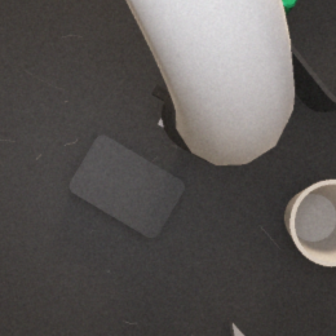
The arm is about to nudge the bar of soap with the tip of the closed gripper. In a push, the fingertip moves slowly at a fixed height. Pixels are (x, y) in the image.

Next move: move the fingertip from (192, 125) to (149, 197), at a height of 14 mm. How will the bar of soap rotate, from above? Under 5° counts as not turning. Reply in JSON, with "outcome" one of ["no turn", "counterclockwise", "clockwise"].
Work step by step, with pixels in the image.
In the image, it goes mostly down.
The center of mass is at (126, 186).
The push's line passes right of the center of mass.
Pushing down, right of the center of mass, turns it clockwise.
Answer: {"outcome": "clockwise"}
